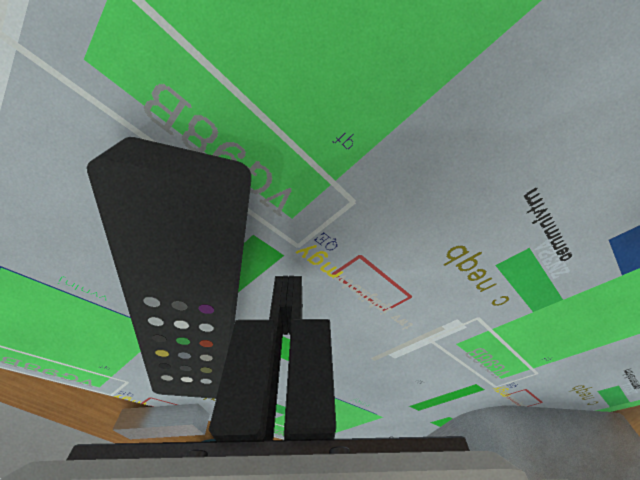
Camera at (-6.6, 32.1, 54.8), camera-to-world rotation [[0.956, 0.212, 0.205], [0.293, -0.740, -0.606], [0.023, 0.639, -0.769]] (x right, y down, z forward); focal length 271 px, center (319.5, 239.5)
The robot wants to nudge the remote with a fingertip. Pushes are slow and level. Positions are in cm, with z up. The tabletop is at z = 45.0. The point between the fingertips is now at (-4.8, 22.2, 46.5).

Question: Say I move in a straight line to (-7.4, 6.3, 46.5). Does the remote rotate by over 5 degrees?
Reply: No.

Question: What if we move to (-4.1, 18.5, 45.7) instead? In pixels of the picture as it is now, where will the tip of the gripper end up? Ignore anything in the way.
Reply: (288, 321)
